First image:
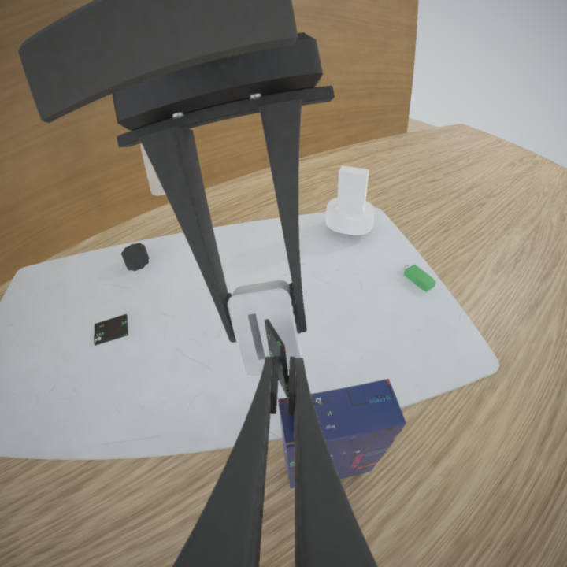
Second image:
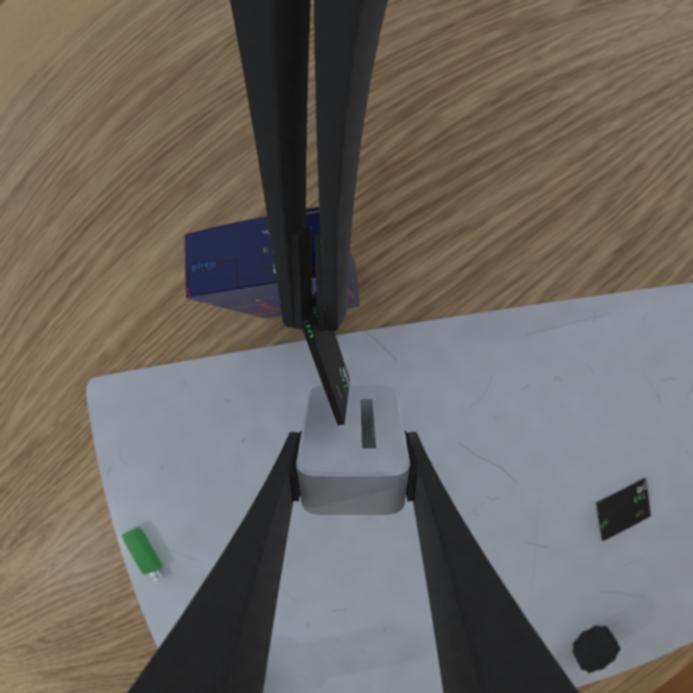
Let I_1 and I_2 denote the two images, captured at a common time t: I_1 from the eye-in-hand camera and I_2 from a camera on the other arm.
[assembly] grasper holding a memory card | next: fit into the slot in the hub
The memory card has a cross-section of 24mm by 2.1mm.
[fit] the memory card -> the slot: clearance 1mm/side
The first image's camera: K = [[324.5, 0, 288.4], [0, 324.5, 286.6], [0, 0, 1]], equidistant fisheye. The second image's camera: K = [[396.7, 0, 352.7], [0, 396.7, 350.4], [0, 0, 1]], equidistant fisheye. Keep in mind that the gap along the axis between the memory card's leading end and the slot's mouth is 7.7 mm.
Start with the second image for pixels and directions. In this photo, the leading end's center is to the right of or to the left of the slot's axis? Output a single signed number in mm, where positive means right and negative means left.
-7.1
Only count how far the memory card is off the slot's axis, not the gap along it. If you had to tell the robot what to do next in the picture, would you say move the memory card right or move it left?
I'd say move it right.
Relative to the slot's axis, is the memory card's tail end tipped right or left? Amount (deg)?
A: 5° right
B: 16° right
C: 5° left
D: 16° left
D
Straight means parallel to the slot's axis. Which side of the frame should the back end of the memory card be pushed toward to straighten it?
Right
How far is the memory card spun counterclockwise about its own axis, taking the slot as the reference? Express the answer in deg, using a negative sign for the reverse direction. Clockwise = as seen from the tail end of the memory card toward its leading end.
-3
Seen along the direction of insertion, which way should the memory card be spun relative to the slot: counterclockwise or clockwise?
It should be spun counterclockwise.
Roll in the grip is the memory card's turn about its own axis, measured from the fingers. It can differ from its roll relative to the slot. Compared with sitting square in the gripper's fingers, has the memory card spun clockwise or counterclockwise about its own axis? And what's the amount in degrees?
Counterclockwise, 9°
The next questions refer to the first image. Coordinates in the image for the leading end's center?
[269, 342]
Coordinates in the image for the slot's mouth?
[256, 337]
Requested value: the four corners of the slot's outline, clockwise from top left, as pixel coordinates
[247, 314], [255, 313], [265, 359], [258, 360]
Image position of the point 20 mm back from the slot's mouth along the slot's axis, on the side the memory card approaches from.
[252, 356]
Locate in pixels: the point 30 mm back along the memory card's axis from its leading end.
[284, 370]
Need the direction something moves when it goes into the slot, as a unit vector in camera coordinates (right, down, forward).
[0.01, -0.28, 0.96]
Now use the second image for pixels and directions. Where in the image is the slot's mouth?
[367, 421]
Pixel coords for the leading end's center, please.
[344, 401]
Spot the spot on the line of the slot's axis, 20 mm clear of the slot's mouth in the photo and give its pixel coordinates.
[369, 365]
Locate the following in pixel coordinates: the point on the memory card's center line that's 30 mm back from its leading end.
[313, 311]
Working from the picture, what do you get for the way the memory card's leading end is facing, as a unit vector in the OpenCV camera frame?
[0.27, 0.87, 0.42]
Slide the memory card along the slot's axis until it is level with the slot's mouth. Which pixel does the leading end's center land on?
[344, 422]
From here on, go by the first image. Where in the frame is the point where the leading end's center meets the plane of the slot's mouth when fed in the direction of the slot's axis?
[270, 335]
